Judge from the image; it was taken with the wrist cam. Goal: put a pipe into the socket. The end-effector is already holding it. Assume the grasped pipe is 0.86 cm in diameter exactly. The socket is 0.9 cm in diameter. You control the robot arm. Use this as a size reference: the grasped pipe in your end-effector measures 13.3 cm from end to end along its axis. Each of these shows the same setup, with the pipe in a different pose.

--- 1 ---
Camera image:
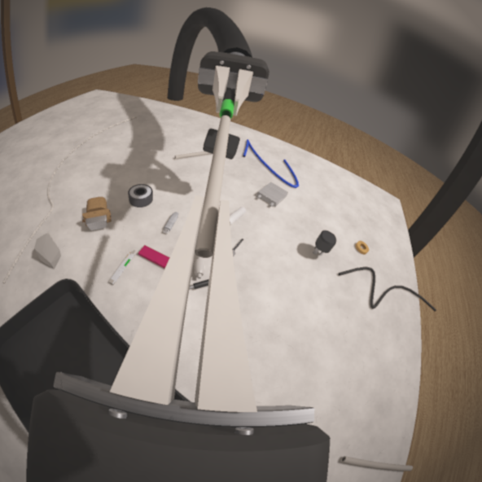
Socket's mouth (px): [226, 114]
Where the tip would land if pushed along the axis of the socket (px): [226, 114]
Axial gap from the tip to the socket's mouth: 11 mm

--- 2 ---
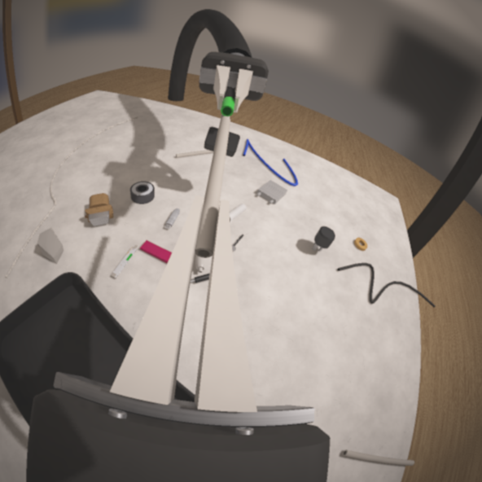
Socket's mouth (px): [227, 111]
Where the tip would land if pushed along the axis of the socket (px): [227, 111]
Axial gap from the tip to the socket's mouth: 22 mm

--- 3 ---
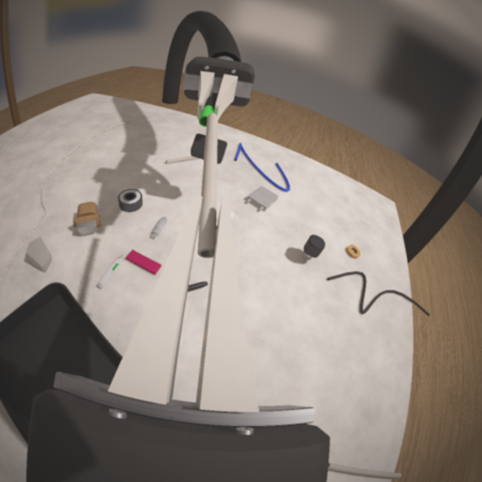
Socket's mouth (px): [205, 121]
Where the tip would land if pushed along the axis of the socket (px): [213, 114]
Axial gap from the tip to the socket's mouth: 7 mm

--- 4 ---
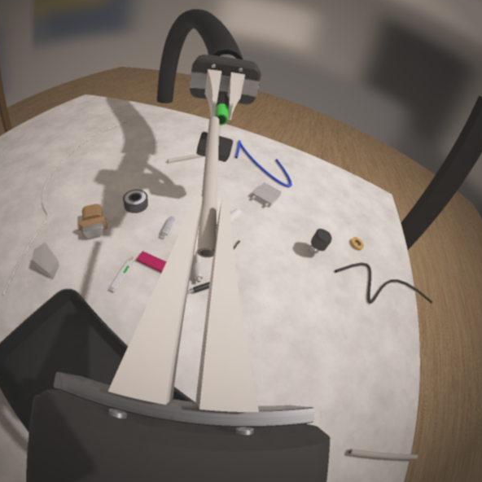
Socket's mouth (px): [221, 119]
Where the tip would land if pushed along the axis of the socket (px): [214, 116]
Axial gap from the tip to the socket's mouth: 9 mm

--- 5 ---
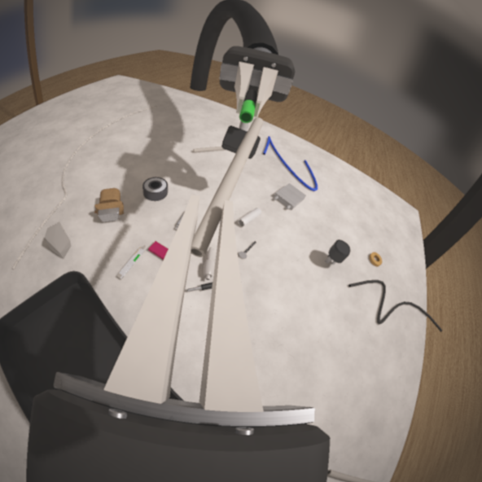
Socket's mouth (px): [246, 117]
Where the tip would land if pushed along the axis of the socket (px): [258, 121]
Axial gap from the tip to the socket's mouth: 1 mm

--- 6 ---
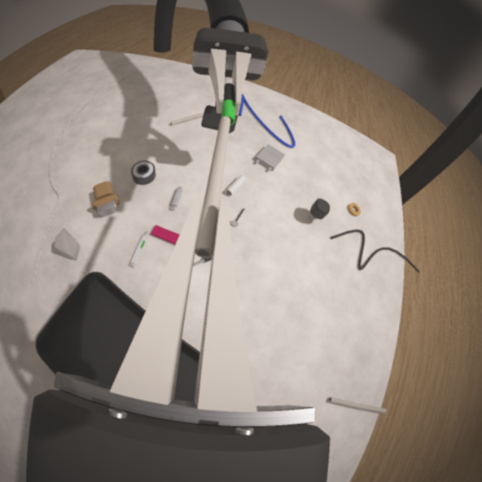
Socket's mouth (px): [228, 121]
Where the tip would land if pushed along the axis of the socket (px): [225, 115]
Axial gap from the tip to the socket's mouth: 7 mm
